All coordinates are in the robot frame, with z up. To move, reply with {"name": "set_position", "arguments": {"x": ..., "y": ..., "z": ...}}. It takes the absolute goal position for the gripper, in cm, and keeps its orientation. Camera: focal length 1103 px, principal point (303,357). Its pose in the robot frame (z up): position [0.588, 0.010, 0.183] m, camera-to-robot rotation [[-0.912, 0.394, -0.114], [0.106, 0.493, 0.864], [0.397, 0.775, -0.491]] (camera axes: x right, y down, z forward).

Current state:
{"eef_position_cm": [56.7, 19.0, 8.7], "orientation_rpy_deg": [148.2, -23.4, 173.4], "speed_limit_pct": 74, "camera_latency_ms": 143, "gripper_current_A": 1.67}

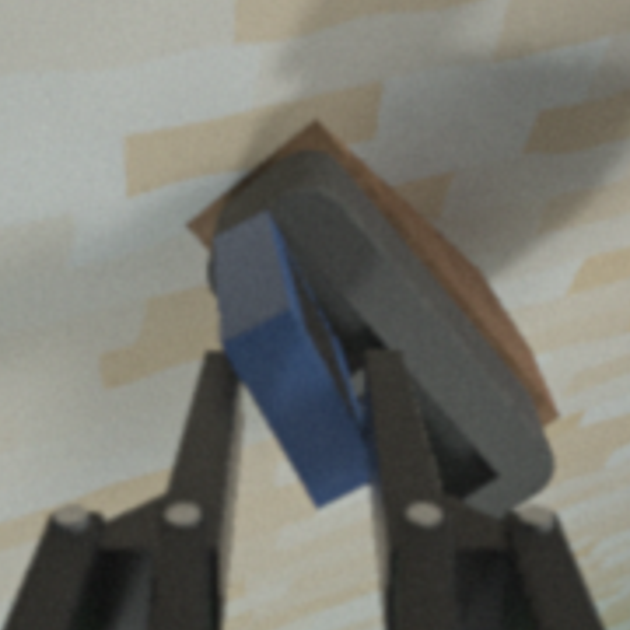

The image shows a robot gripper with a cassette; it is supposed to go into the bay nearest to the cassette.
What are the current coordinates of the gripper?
[56.7, 19.0, 8.7]
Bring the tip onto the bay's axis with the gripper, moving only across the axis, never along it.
{"name": "set_position", "arguments": {"x": 56.3, "y": 19.8, "z": 9.4}}
